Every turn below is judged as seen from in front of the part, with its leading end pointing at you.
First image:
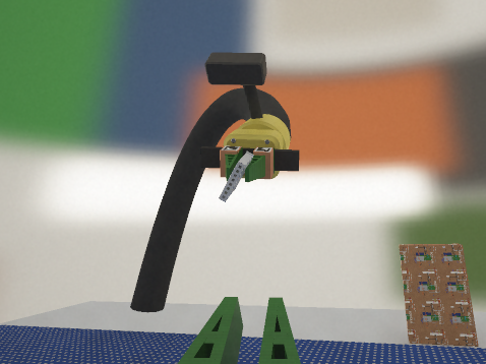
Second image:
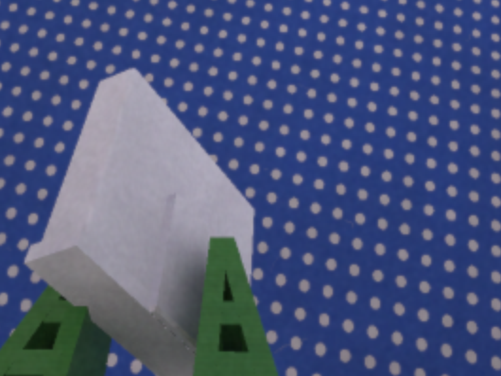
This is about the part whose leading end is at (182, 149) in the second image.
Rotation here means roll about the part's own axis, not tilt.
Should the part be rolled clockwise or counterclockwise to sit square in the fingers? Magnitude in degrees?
28° counterclockwise
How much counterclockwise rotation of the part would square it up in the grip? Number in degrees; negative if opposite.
28
